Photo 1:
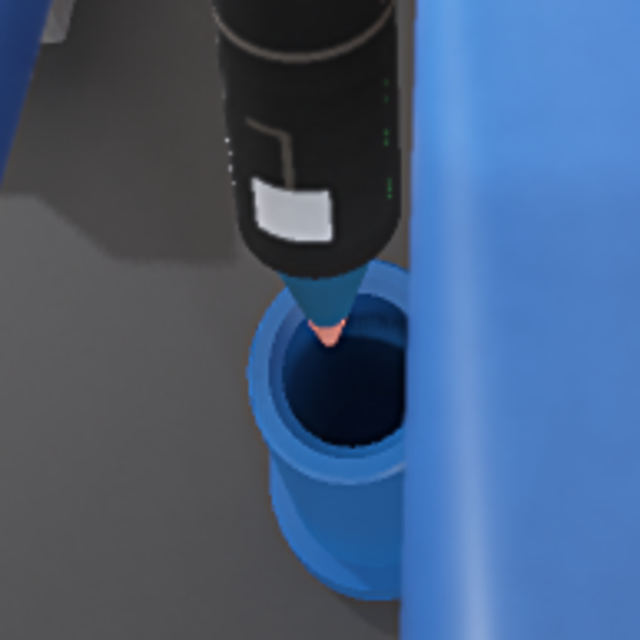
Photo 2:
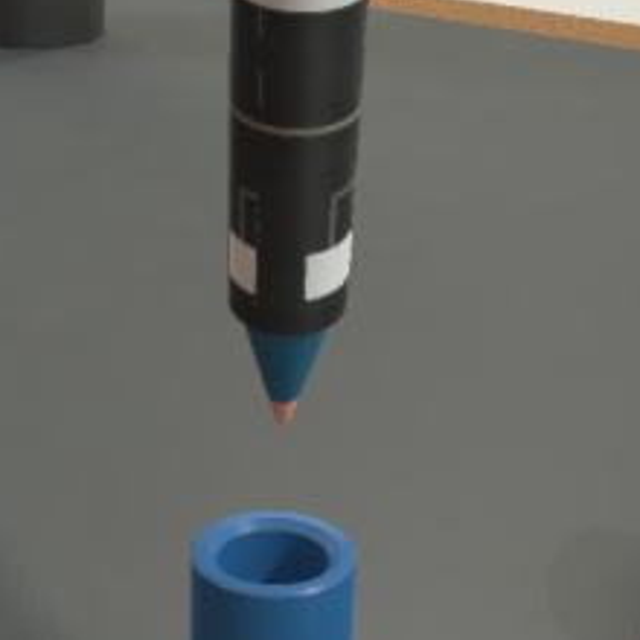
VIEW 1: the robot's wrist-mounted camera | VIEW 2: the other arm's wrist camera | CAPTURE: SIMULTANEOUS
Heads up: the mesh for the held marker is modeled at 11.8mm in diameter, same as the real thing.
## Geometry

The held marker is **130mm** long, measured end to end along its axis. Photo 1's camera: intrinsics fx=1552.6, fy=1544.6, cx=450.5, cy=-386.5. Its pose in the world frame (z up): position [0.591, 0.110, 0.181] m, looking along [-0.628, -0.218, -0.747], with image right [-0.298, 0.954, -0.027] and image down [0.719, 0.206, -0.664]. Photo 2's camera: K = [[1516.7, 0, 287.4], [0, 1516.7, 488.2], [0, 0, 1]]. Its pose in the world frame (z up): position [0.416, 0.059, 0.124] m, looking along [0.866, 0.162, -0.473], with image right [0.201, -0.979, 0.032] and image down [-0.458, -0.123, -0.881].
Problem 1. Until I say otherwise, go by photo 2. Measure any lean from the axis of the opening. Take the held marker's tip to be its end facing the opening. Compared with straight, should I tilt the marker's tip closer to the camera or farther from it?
Closer to the camera.

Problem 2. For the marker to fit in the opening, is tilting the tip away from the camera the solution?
No

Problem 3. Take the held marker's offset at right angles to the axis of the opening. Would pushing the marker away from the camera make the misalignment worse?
Yes

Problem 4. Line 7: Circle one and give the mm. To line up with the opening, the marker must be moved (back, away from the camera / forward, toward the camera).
Forward, toward the camera, 2.2 mm
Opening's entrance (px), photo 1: (353, 364)
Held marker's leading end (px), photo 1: (329, 338)
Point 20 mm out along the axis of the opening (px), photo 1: (334, 285)
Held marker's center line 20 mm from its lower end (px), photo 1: (317, 172)
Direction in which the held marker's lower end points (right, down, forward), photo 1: [0.00, 0.84, 0.54]
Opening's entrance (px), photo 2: (273, 549)
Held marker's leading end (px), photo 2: (282, 421)
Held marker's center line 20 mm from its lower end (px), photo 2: (288, 268)
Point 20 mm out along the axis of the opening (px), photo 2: (278, 383)
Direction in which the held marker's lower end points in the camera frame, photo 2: [-0.03, 0.72, 0.70]
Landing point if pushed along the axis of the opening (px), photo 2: (278, 539)
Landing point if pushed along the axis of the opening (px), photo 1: (344, 391)

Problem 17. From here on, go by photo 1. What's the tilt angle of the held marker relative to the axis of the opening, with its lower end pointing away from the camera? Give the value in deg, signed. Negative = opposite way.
-15

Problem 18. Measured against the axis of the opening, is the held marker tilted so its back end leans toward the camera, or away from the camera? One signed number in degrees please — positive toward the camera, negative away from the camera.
-15
